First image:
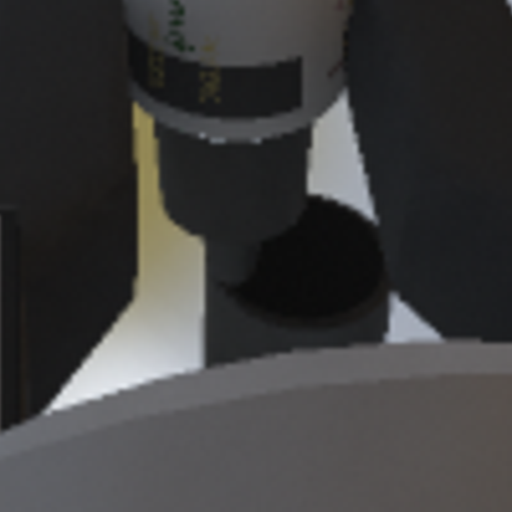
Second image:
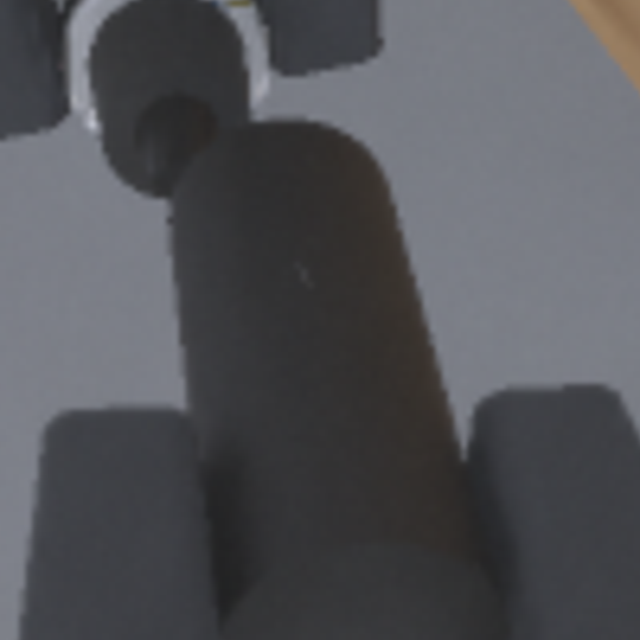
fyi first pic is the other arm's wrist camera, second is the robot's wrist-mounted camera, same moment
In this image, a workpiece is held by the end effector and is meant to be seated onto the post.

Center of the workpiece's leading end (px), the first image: (300, 255)
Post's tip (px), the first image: (231, 267)
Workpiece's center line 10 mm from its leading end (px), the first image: (294, 332)
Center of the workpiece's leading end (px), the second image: (279, 214)
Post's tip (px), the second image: (184, 182)
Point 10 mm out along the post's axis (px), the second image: (193, 251)
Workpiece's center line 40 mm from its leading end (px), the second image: (351, 592)
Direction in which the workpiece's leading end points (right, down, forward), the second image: [-0.06, -0.62, 0.78]
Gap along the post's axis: 2.1 mm
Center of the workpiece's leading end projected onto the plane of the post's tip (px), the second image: (276, 200)
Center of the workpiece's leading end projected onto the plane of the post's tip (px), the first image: (300, 237)
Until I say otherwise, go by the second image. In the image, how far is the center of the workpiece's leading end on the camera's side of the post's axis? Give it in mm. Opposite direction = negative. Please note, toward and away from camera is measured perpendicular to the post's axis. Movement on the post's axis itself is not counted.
-2.9
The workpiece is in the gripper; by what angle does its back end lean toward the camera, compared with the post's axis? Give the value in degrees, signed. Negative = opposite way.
-3
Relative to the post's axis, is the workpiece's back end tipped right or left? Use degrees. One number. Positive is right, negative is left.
-1
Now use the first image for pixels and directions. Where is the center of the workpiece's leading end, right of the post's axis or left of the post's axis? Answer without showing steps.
Right
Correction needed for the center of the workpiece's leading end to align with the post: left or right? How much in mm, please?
Left, 5.9 mm
